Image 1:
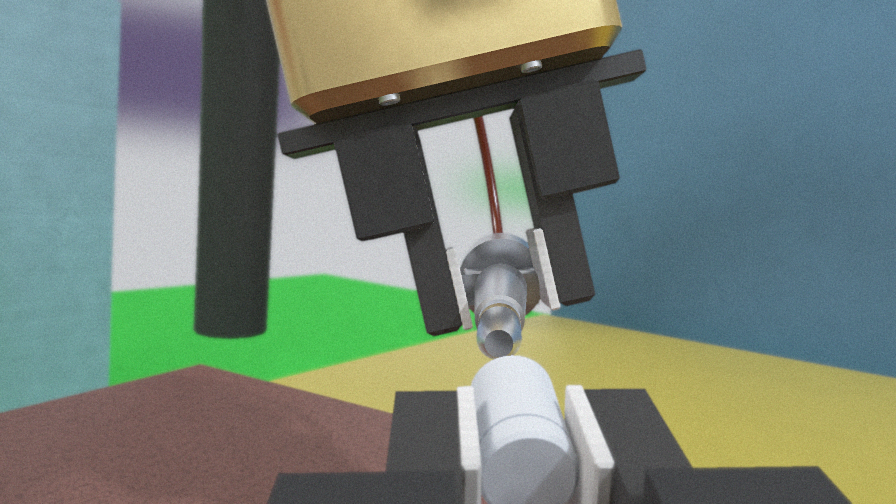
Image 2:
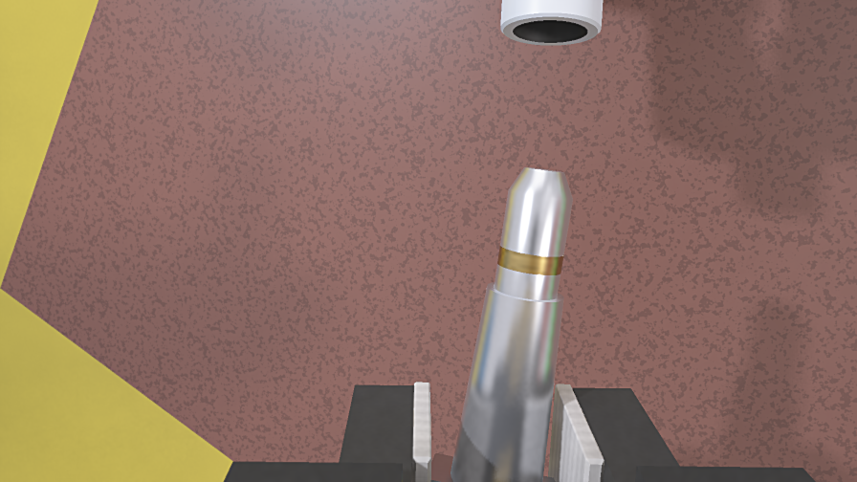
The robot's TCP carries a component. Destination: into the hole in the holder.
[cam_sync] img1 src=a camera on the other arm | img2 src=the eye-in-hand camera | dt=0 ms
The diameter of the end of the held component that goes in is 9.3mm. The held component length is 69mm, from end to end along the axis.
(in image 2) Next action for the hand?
Swing the component's tail end 5 degrees to the right and 7 degrees toward the viewer, pivoting on its tip. Then slide it straight in.
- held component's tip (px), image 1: x=498, y=343
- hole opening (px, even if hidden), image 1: x=510, y=392
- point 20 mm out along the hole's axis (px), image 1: x=500, y=343
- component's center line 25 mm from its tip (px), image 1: x=499, y=311
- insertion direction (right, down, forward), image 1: [0.02, 0.28, -0.96]
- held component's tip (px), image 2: x=544, y=169
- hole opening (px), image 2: x=549, y=32
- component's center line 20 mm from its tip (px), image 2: x=523, y=305
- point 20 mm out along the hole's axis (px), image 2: x=541, y=172
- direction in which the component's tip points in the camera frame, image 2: [0.13, -0.98, -0.15]
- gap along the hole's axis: 19.6 mm
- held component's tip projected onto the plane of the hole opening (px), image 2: x=552, y=32
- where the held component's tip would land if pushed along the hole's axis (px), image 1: x=508, y=392
